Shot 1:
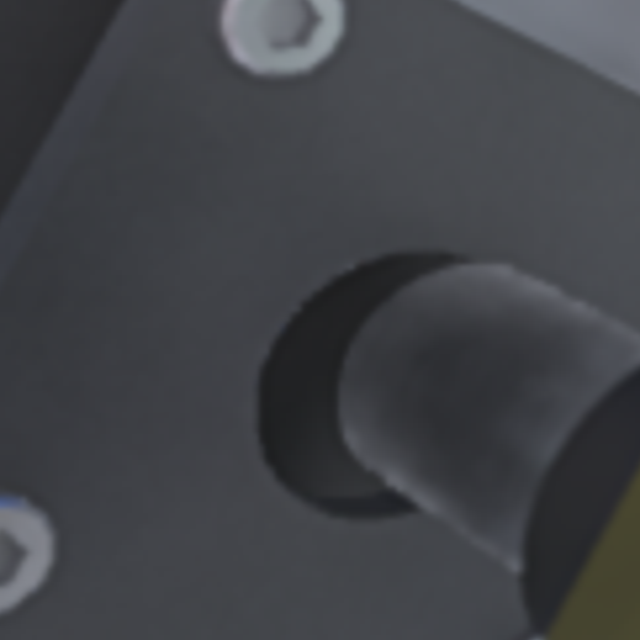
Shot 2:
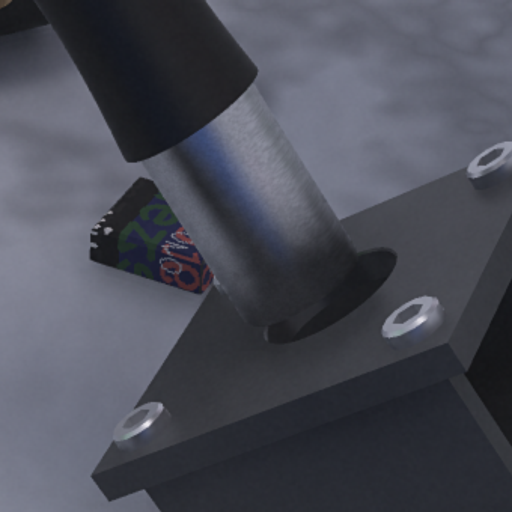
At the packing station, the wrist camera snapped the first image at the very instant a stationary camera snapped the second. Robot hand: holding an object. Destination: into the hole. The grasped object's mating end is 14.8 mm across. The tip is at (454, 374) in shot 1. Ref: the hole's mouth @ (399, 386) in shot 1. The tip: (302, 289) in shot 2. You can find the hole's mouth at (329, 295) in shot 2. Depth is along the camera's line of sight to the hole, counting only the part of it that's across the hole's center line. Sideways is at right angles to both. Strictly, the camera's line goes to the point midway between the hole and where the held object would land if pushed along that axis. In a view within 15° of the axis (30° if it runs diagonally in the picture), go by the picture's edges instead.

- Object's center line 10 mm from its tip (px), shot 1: (540, 425)
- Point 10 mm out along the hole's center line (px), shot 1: (486, 431)
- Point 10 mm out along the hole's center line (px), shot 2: (282, 223)
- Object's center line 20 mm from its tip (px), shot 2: (207, 139)
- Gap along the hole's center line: 2.7 mm
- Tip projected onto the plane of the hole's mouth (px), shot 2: (315, 308)
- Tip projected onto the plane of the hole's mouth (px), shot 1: (432, 362)

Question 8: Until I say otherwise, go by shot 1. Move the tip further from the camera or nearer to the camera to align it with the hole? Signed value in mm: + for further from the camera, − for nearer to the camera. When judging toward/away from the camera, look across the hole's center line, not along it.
-1.0

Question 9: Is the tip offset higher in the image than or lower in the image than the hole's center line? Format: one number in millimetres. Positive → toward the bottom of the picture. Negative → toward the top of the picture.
-2.1

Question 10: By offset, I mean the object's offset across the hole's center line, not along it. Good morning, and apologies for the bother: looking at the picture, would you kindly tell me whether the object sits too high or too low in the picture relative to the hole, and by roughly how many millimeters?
Too high, by 2.1 mm

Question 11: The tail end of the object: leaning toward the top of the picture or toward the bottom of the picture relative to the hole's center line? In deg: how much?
2° down

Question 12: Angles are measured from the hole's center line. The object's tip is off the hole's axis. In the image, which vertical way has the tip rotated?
Up

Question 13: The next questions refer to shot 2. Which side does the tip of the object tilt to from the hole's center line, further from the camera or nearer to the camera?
Nearer

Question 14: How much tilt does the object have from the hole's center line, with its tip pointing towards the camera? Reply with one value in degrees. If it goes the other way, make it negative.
2
